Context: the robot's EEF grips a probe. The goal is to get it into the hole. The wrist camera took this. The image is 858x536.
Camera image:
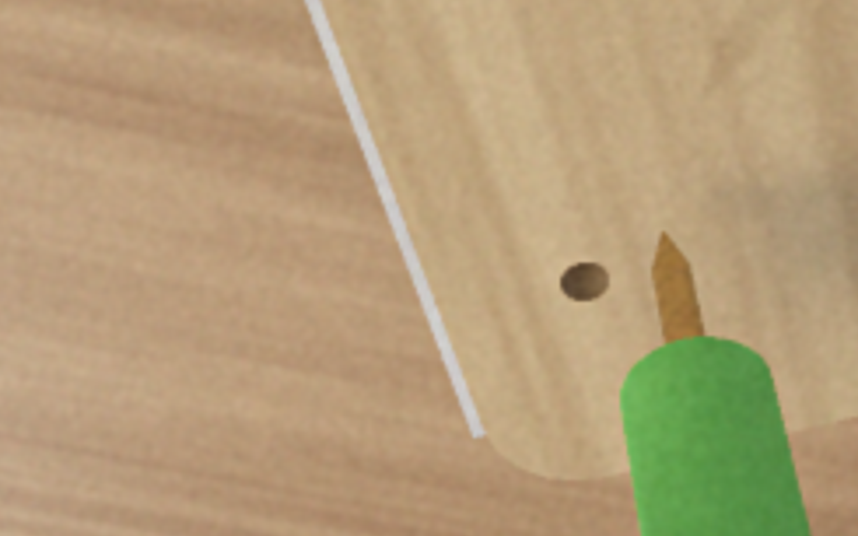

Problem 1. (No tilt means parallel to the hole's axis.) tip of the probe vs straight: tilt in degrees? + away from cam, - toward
-3°

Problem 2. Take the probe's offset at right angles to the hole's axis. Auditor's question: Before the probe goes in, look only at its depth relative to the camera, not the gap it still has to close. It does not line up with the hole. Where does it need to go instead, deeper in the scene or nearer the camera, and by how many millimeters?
Deeper in the scene, 7 mm

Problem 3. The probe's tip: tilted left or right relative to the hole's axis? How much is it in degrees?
Right, 1°
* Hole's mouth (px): [584, 282]
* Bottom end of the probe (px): [663, 233]
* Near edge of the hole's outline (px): [580, 262]
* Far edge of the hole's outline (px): [588, 301]
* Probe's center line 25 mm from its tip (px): [719, 510]
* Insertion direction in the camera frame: [0.03, -0.64, 0.77]
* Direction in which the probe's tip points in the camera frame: [0.03, -0.67, 0.74]
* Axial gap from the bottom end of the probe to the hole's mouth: 6 mm
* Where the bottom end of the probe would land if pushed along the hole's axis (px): [652, 182]
